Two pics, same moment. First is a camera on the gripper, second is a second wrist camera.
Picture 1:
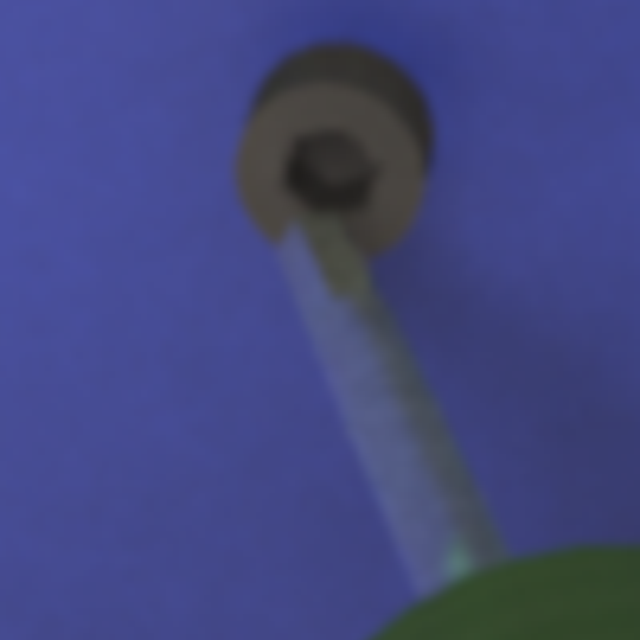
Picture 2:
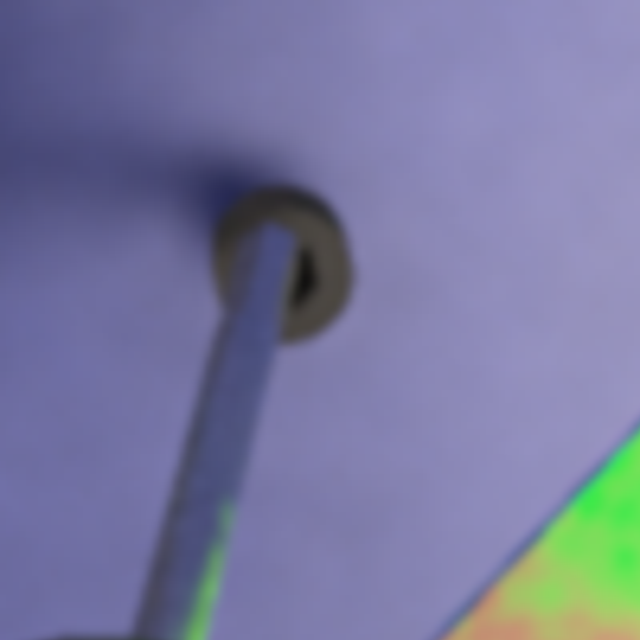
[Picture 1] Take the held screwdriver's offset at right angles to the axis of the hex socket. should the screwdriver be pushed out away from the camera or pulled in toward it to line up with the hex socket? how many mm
pulled in toward the camera, 2.2 mm
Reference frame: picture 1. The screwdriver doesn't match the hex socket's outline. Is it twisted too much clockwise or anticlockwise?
clockwise
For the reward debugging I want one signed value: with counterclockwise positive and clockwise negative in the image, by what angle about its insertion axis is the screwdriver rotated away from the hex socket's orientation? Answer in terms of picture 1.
-14.3°
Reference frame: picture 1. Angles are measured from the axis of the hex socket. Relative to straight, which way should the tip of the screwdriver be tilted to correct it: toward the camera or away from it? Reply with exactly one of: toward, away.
toward
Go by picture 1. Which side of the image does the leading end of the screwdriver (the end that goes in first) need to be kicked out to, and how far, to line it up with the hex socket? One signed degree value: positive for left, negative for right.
-12.8°
